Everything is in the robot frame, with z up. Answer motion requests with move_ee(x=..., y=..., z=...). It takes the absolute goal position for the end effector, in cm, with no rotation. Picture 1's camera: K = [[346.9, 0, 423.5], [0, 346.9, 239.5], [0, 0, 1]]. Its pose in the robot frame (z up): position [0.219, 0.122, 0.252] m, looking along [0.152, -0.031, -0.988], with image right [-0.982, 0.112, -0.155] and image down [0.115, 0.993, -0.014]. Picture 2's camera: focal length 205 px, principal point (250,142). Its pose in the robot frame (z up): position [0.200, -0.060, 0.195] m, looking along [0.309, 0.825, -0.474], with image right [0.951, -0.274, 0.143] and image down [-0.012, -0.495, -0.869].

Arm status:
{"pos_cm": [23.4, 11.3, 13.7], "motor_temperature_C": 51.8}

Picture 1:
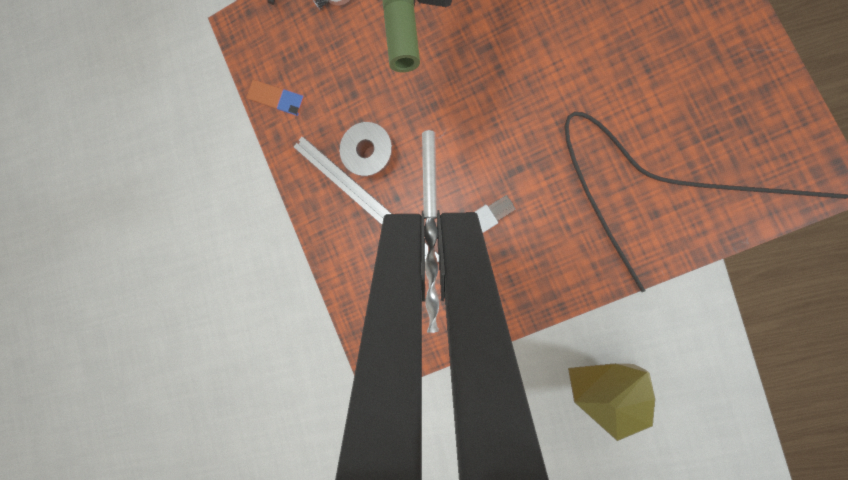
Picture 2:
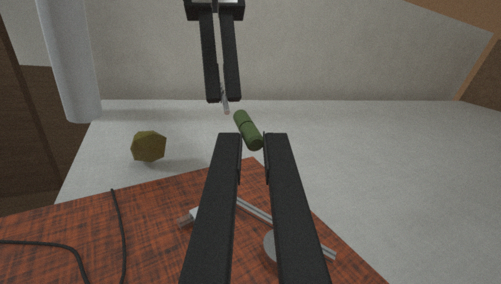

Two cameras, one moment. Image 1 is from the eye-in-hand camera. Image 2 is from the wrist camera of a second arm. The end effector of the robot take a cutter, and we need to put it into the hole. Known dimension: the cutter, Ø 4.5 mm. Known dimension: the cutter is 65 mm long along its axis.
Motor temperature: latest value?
51.8 C
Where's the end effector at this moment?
[23.4, 11.3, 13.7]
